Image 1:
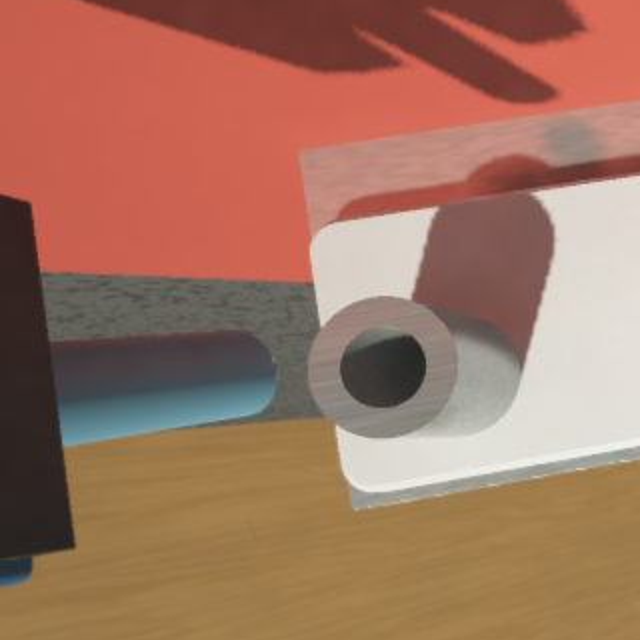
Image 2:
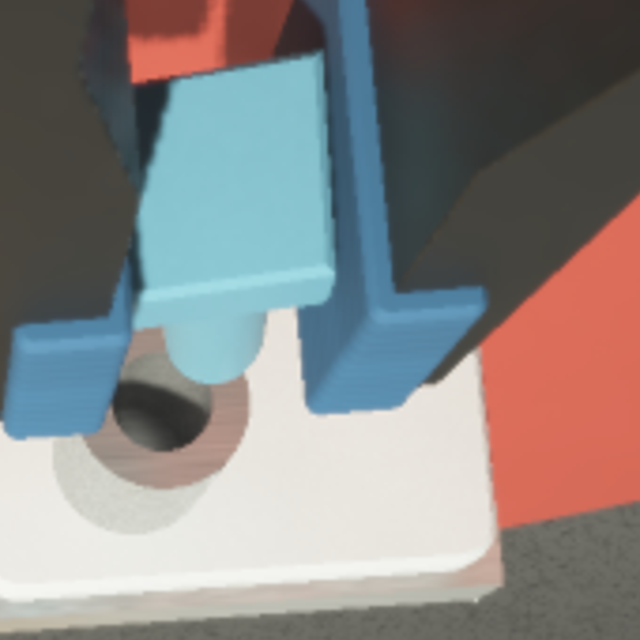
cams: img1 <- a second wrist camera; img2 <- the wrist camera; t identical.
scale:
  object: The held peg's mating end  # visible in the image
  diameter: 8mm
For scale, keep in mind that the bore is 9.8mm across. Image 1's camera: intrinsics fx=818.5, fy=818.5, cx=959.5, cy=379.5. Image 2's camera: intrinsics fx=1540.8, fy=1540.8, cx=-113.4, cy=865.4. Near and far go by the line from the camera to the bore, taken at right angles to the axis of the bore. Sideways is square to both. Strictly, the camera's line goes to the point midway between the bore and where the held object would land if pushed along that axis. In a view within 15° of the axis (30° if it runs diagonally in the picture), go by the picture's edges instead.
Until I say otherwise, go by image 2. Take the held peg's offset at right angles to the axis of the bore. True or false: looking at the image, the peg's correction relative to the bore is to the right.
False
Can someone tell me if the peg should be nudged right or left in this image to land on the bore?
It should be nudged left.
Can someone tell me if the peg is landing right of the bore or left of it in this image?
It's landing right of it.
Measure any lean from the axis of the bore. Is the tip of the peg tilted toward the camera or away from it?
away
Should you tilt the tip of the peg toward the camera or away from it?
toward
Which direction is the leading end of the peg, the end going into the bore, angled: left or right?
right
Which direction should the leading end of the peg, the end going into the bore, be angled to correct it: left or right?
left
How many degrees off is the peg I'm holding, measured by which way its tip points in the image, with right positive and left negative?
7°
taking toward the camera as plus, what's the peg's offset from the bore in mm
+1.6 mm
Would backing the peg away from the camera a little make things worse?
No
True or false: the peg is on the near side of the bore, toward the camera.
True
